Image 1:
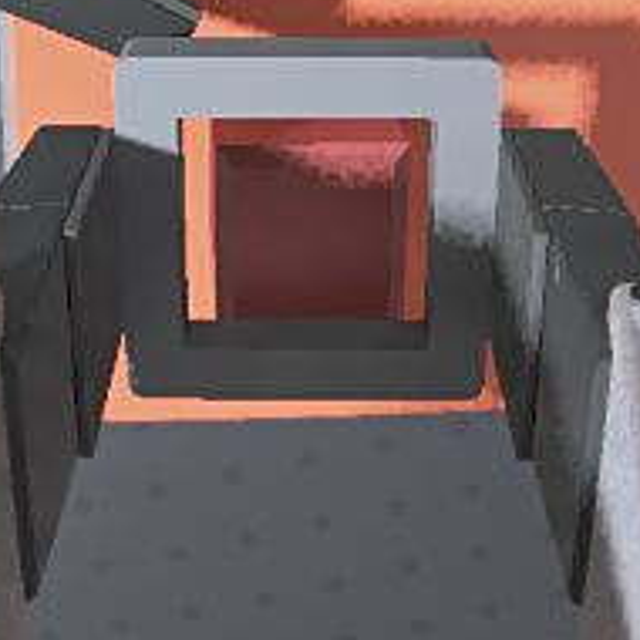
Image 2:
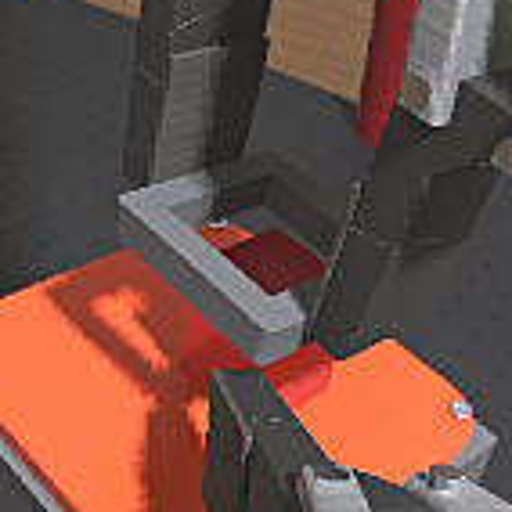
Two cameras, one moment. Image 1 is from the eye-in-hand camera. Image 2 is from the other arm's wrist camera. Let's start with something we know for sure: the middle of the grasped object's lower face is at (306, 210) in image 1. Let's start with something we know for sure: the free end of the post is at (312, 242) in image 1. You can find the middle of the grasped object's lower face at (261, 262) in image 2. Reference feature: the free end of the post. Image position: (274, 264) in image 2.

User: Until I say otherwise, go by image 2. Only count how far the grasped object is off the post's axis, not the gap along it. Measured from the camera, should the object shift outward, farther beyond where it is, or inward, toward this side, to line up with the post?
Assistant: Outward
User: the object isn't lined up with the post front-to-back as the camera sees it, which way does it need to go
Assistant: back, away from the camera
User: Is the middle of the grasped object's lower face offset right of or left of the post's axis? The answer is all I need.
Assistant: left
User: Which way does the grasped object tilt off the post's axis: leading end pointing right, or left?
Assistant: left
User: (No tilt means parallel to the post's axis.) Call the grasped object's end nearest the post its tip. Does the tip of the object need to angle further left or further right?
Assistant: Further right
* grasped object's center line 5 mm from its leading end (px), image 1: (306, 229)
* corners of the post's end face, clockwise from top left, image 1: (232, 168), (393, 165), (389, 313), (233, 317)
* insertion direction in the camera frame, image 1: [-0.07, -0.29, 0.95]
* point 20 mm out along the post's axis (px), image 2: (290, 169)
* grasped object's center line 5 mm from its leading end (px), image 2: (268, 240)
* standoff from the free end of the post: 3.0 mm
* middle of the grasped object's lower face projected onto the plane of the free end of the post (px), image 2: (259, 276)
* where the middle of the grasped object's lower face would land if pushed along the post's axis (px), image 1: (304, 201)
